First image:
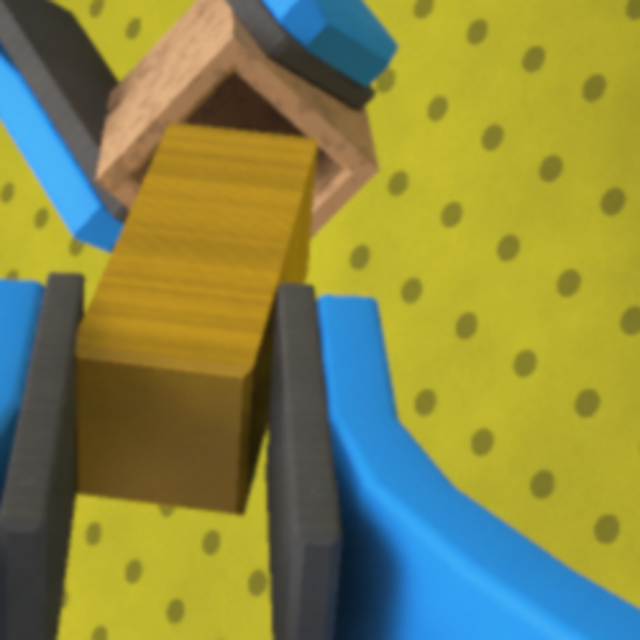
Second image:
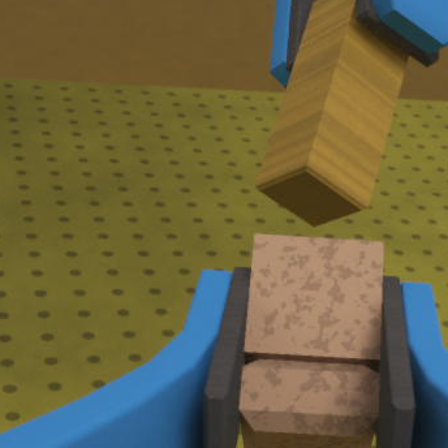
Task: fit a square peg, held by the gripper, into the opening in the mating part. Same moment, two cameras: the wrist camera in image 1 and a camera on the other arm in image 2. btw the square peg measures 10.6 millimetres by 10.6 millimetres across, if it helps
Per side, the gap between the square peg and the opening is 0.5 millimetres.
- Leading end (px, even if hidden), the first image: [240, 195]
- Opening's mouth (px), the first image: [237, 175]
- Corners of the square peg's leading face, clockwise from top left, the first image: [176, 126], [311, 141], [303, 261], [172, 246]
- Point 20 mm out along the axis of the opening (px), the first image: [240, 276]
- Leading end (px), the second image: [310, 200]
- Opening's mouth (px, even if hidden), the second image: [317, 268]
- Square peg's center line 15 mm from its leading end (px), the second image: [338, 105]
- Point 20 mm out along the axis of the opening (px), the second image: [325, 136]
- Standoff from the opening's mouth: 9.2 mm
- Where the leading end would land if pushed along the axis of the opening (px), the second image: [306, 263]
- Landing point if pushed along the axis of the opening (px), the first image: [239, 152]

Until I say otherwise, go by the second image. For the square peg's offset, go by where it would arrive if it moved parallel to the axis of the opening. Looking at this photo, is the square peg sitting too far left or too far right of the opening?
It's sitting too far left.

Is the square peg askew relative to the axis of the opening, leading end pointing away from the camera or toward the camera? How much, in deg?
Away, 3°

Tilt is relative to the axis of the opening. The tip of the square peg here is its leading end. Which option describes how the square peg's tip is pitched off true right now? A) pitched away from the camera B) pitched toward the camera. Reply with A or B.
A

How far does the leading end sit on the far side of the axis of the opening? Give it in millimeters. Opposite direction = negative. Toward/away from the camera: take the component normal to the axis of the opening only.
-1.1

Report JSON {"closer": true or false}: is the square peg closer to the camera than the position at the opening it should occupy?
{"closer": true}

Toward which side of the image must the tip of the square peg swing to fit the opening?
Right

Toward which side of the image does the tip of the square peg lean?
Left
